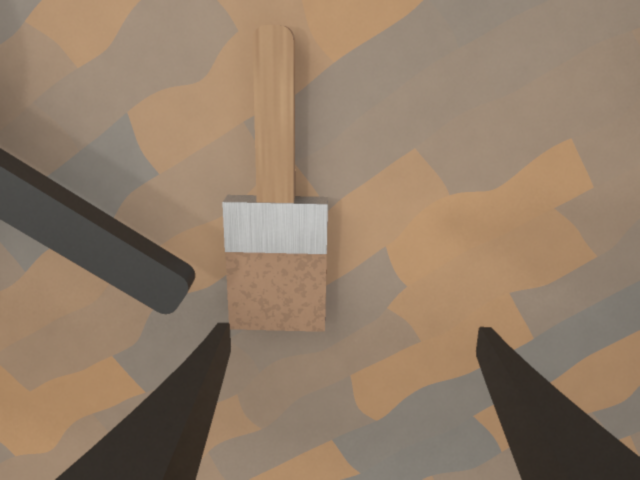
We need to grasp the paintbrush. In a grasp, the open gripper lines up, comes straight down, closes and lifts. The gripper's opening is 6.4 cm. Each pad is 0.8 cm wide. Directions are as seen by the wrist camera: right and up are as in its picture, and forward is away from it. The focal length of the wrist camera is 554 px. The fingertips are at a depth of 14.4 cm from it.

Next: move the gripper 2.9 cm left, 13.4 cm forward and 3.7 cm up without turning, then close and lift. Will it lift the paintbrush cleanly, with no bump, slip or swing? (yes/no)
yes

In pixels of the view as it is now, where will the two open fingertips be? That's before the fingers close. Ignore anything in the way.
(214, 216) and (342, 218)

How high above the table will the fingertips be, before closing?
0.7 cm

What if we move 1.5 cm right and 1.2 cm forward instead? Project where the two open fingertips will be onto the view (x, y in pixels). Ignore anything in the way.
(289, 328) and (518, 332)

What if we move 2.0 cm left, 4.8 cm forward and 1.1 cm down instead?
(196, 343) and (381, 346)

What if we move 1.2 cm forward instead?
(237, 328) and (465, 332)

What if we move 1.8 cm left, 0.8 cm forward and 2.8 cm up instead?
(171, 229) and (404, 232)

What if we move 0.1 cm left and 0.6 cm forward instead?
(230, 331) and (467, 335)

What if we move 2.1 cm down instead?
(230, 415) and (477, 420)

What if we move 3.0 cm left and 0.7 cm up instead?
(115, 307) and (360, 311)
